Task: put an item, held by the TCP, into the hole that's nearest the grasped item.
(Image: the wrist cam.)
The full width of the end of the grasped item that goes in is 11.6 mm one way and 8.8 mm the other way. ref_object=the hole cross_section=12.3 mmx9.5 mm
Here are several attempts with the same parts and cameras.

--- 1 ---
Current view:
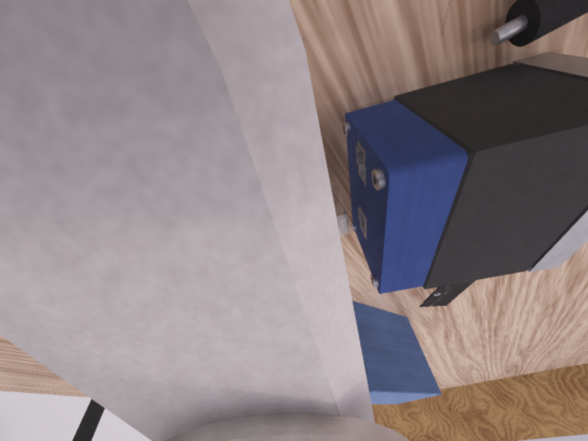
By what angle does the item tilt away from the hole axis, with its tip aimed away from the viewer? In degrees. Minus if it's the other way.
2.4

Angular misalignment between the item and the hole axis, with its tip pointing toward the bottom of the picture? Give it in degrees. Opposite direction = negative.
0.0

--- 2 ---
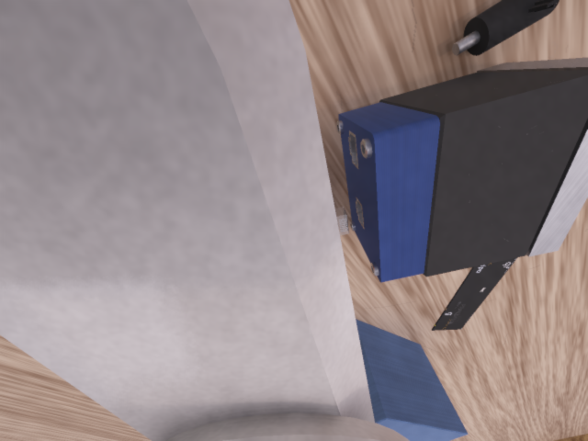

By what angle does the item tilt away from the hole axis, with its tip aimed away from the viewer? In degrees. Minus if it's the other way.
0.7

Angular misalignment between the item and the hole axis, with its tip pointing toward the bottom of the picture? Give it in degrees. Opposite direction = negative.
0.9

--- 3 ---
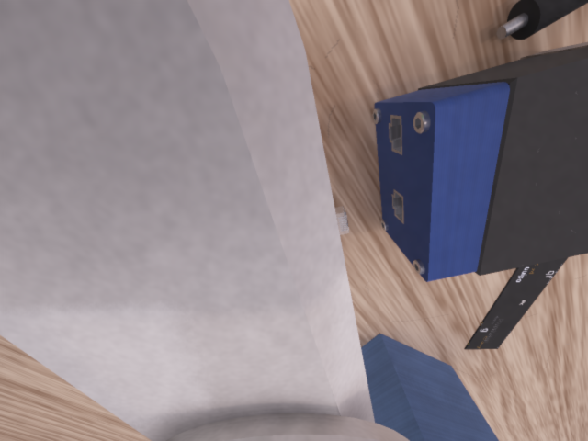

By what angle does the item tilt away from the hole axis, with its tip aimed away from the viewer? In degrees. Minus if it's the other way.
0.0

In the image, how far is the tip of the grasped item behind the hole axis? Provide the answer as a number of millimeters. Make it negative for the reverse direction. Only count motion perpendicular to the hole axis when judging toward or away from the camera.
0.0

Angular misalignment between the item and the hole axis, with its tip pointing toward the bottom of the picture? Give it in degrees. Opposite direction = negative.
0.0

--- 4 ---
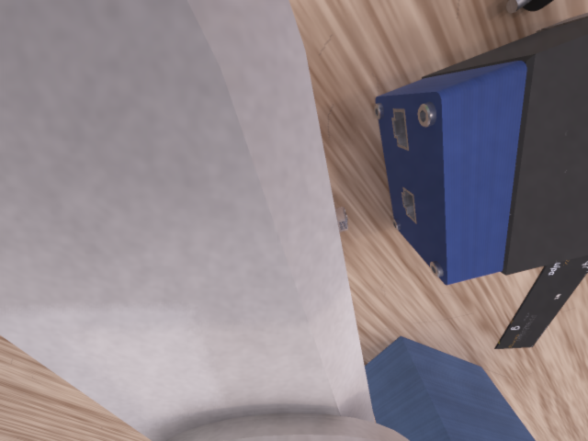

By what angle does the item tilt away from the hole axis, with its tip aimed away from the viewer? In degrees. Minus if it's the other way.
1.8

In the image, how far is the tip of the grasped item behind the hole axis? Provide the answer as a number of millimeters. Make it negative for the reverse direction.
4.2

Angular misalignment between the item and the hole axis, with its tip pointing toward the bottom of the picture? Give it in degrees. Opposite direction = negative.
3.1

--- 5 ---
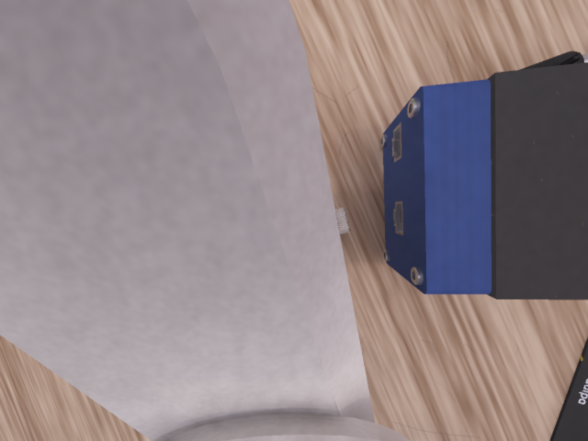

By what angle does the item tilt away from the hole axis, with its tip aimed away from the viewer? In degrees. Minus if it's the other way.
2.2

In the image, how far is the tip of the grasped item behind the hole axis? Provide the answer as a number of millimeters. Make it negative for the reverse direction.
4.7

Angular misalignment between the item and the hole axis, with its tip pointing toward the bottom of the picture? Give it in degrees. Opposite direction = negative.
-11.7

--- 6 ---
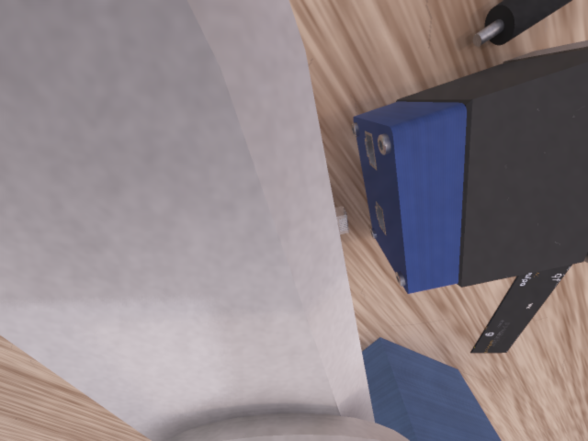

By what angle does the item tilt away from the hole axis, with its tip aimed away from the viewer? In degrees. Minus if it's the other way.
3.7

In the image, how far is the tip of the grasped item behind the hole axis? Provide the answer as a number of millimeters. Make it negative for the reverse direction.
-1.3

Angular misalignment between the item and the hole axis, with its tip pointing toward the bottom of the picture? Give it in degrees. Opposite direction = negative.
1.6

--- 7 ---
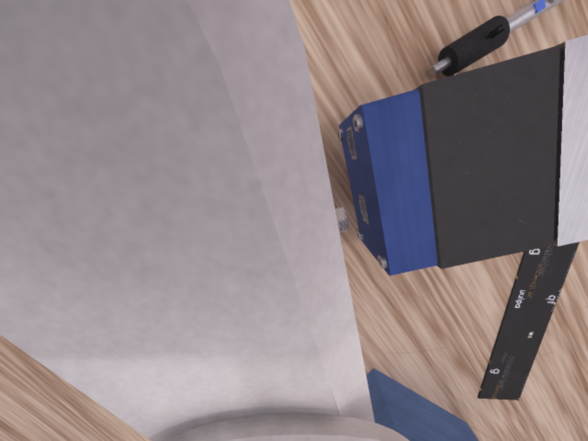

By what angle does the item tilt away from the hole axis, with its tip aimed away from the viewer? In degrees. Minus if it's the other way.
0.0

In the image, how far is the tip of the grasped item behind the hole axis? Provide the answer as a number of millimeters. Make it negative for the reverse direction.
-7.7

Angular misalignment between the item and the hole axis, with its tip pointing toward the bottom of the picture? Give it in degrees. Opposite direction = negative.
0.0

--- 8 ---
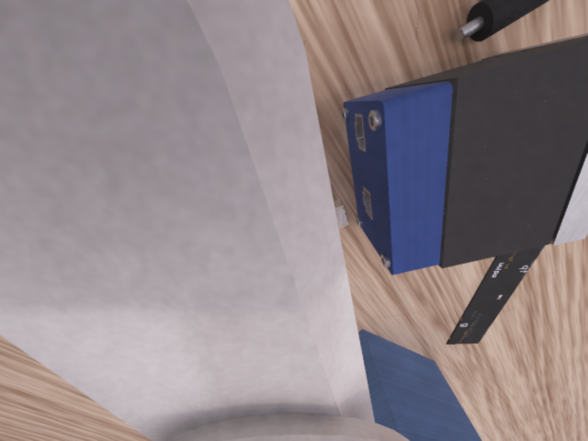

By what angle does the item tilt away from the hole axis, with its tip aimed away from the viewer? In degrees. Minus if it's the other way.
-1.5

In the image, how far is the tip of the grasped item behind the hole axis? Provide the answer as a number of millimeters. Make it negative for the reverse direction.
-2.2

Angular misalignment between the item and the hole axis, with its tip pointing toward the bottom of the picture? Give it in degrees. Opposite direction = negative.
-6.6
